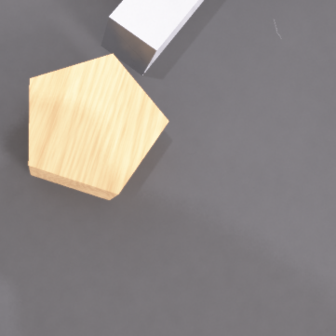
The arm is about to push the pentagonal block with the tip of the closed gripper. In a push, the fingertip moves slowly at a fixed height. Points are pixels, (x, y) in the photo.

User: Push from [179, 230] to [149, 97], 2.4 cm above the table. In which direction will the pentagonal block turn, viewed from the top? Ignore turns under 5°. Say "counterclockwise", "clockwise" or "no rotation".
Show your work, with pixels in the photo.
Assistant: In the photo, it goes mostly up.
The center of mass is at [88, 128]. Projected to the push's height, it's at [90, 123].
The push's line passes right of the center of mass.
Pushing up, right of the center of mass, turns it counterclockwise.
Answer: counterclockwise
